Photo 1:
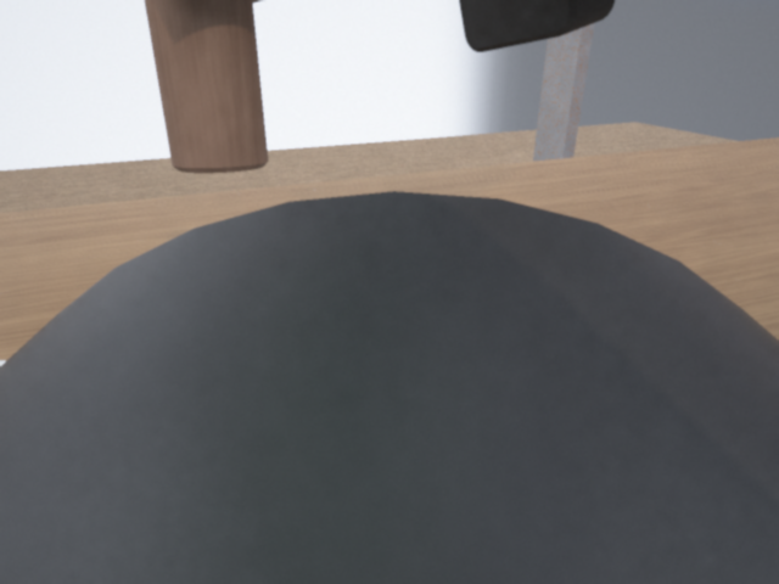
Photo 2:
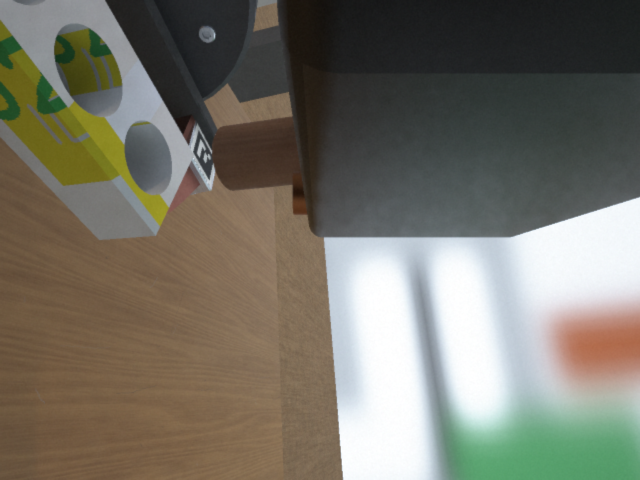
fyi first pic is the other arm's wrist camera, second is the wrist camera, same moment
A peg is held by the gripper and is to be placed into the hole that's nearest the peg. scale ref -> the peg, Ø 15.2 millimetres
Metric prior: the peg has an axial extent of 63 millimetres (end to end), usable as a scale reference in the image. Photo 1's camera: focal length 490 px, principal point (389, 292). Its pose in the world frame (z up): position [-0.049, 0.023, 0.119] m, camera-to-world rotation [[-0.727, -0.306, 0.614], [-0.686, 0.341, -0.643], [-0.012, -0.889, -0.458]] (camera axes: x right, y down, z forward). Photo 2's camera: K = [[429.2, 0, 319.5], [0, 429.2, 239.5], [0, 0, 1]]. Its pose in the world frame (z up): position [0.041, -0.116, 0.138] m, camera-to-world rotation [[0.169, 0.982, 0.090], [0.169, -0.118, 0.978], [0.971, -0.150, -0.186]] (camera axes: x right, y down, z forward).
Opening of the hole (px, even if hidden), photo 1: (272, 251)
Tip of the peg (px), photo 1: (222, 167)
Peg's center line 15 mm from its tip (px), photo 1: (209, 68)
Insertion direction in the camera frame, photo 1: [0.01, 0.93, 0.36]
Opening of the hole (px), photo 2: (150, 158)
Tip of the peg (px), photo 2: (226, 159)
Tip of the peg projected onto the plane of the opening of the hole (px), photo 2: (168, 166)
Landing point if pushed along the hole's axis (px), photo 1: (234, 258)
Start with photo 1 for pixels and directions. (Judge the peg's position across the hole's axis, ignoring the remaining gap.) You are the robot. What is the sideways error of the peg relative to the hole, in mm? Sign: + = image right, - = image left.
-6.8 mm
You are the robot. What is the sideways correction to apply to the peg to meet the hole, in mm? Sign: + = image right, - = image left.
+6.8 mm
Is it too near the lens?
Yes
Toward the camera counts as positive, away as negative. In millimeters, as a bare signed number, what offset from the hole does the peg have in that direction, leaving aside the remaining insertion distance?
2.1
